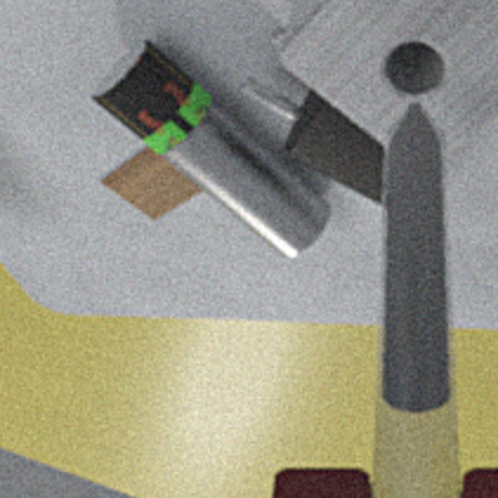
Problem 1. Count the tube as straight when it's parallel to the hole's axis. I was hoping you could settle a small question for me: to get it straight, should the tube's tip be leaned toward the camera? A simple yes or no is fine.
No
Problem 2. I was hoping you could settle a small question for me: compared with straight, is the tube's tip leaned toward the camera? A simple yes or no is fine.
Yes
